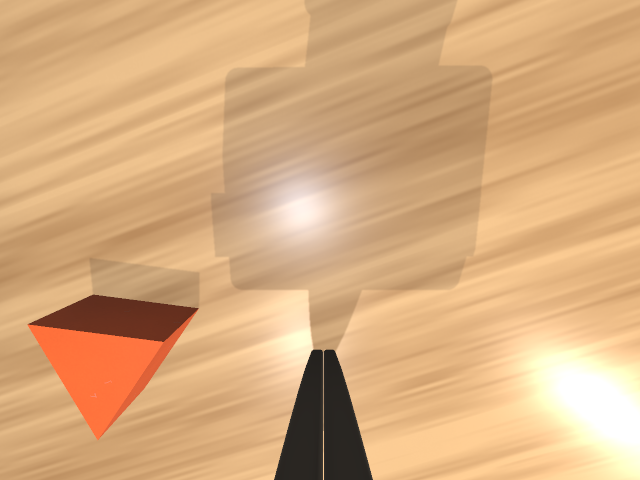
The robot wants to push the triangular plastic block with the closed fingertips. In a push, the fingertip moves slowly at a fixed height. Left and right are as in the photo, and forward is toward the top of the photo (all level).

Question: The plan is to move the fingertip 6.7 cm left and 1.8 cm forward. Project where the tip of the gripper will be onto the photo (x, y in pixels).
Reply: (159, 319)

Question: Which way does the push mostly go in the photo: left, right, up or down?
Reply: left

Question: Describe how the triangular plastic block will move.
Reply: It slides, and turns counterclockwise by about 35° (seen from above).
